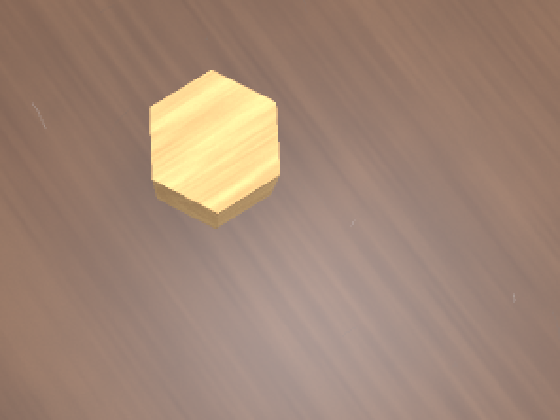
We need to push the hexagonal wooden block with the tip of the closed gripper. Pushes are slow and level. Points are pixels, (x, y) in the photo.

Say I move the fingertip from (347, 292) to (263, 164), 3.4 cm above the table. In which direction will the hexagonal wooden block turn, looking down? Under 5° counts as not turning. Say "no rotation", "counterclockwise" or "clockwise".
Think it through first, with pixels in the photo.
In the photo, it goes mostly up.
The center of mass is at (213, 153). Projected to the push's height, it's at (214, 145).
The push's line passes right of the center of mass.
Pushing up, right of the center of mass, turns it counterclockwise.
Answer: counterclockwise
